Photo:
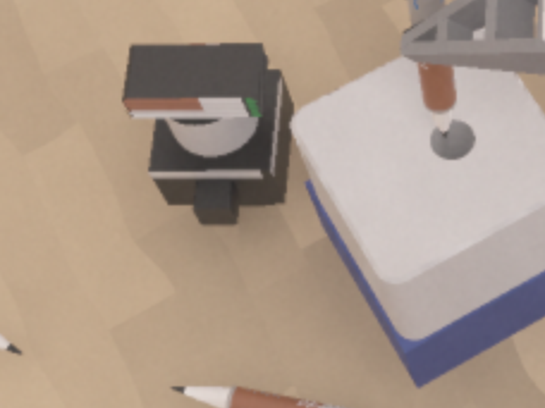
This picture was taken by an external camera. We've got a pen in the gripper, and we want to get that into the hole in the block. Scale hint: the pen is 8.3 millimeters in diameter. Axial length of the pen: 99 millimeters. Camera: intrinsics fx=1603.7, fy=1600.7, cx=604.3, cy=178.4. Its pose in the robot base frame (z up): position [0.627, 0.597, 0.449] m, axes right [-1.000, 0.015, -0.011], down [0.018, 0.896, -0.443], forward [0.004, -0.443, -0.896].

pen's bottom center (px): [445, 136]
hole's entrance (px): [452, 139]
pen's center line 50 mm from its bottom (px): [429, 26]
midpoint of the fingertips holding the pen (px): [410, 19]
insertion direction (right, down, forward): [0.01, 0.44, 0.90]
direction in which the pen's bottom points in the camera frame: [-0.02, 0.47, 0.88]
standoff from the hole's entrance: 17.6 mm
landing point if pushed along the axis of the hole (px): [451, 167]
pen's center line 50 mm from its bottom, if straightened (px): [422, 33]
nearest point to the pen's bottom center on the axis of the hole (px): [446, 107]
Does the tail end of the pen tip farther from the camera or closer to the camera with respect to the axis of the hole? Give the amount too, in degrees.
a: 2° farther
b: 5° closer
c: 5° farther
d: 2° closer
a
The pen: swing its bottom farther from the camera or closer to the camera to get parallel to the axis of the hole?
farther
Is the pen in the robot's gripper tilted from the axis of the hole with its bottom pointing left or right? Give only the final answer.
left
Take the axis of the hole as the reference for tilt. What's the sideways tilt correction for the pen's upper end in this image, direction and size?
Left, 2°
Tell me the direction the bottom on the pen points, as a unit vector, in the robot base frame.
[0.03, 0.03, -1.00]
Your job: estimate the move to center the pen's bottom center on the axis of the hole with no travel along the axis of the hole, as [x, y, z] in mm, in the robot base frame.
[0.0, -8.4, 0.0]
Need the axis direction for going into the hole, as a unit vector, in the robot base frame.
[0.00, 0.00, -1.00]
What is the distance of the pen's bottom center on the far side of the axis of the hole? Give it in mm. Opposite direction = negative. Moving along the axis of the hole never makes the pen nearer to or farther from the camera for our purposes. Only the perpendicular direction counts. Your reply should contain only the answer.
-8.2
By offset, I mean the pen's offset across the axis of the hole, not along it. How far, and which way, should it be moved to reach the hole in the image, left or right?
1.7 mm right
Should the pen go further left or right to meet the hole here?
right
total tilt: 3°
